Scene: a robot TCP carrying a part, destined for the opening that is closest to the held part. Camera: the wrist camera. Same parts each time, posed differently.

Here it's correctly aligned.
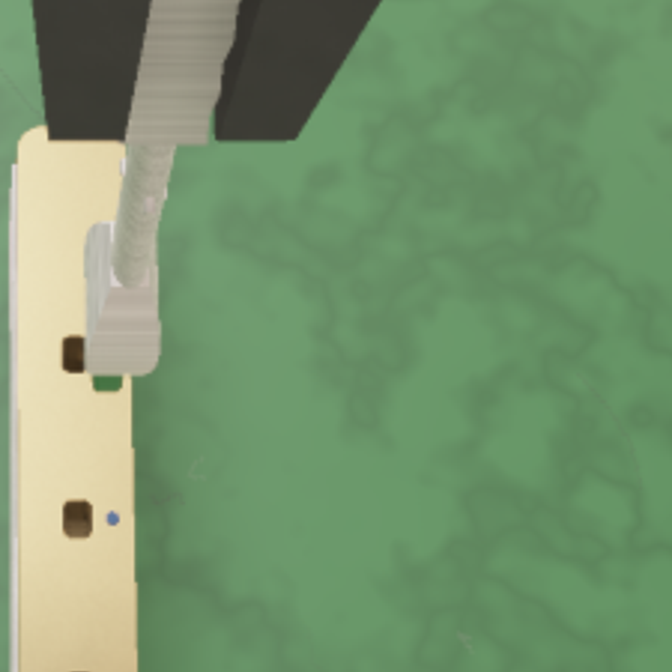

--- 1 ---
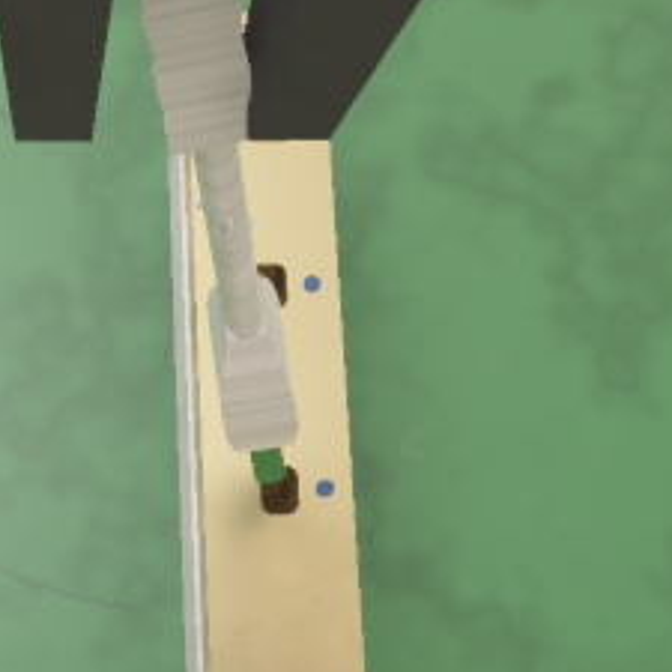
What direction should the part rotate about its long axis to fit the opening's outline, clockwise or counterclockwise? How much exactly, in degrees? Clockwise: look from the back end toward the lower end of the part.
5 degrees clockwise
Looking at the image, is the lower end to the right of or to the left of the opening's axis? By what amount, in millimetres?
2 mm left
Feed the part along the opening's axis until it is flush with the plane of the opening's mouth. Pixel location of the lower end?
(263, 480)

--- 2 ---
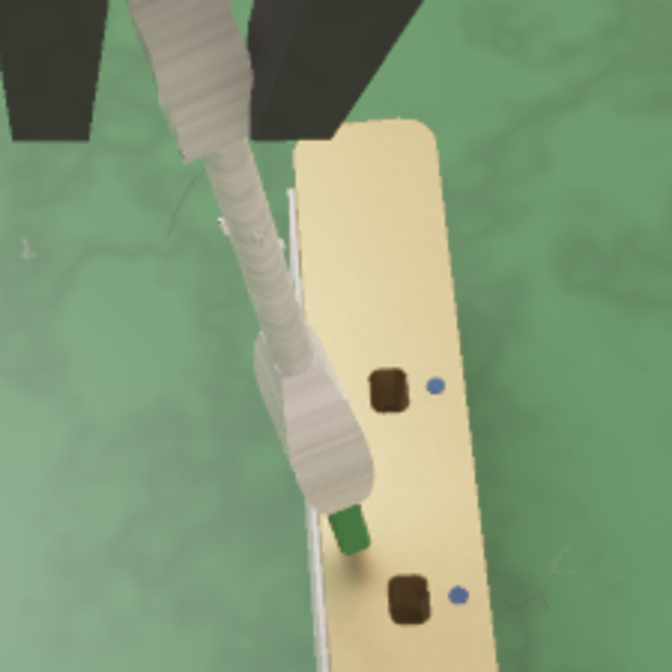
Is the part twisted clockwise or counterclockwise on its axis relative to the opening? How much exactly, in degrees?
15 degrees counterclockwise
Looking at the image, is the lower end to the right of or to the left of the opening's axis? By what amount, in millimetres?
6 mm left
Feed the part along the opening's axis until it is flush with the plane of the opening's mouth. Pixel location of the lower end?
(350, 550)

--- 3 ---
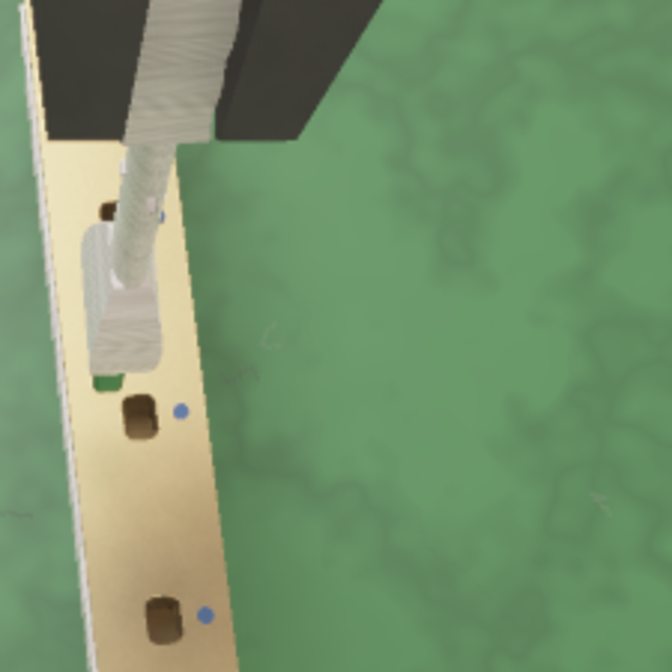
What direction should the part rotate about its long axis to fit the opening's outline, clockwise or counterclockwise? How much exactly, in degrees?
2 degrees counterclockwise
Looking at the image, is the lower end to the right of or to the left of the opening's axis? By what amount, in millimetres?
4 mm left
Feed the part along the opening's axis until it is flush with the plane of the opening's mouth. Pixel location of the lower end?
(104, 417)
